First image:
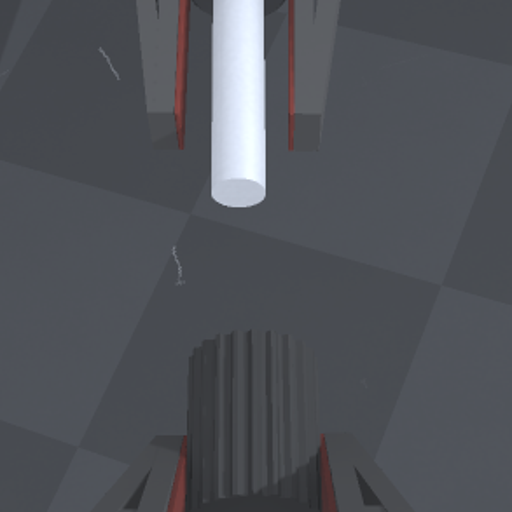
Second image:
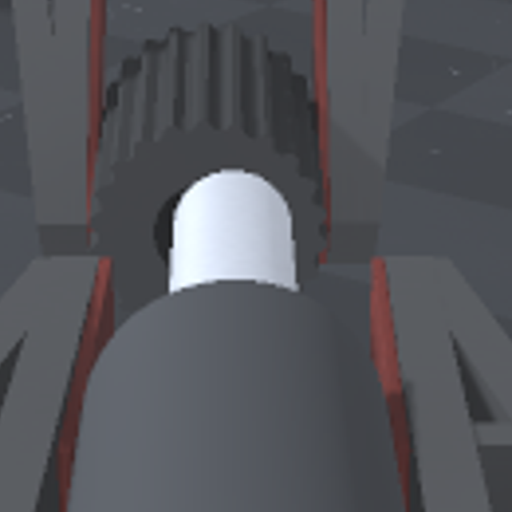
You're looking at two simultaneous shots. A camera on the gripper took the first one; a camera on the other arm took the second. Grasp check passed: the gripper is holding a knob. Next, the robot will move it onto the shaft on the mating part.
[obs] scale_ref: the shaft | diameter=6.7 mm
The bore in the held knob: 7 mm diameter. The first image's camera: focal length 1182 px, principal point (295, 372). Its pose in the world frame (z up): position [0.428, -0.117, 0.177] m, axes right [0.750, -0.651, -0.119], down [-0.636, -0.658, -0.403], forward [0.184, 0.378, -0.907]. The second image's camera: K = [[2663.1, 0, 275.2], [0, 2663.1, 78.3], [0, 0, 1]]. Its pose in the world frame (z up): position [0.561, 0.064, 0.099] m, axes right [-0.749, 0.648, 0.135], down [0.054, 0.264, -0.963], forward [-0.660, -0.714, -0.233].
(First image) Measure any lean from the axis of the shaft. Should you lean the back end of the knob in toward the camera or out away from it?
away
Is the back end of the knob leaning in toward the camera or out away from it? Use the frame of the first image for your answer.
toward
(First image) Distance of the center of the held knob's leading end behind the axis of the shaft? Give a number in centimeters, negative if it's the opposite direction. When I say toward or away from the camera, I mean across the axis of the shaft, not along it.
0.61
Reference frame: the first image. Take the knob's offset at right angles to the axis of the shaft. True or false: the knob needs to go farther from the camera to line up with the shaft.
False
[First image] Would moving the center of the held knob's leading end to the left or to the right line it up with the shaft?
left
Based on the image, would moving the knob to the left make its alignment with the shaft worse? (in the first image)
No
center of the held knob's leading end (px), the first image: (253, 362)
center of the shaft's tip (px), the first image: (238, 193)
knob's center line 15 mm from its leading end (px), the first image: (253, 475)
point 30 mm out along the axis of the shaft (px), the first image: (239, 421)
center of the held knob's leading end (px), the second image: (207, 233)
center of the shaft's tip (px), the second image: (232, 227)
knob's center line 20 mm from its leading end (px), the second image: (209, 126)
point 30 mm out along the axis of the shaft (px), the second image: (231, 104)
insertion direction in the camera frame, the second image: [0.02, 0.22, -0.97]
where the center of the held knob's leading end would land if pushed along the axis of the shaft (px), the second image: (205, 331)
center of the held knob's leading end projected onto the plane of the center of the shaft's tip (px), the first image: (252, 218)
